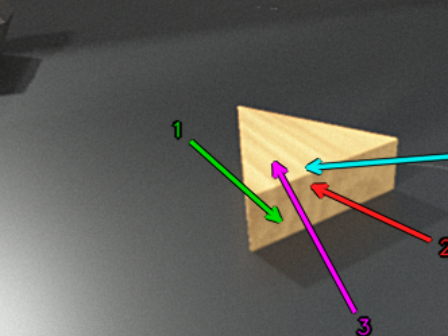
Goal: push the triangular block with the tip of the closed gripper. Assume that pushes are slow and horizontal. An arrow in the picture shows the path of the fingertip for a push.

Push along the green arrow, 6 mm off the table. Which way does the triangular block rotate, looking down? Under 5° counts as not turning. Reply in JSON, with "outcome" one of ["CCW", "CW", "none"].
{"outcome": "CCW"}
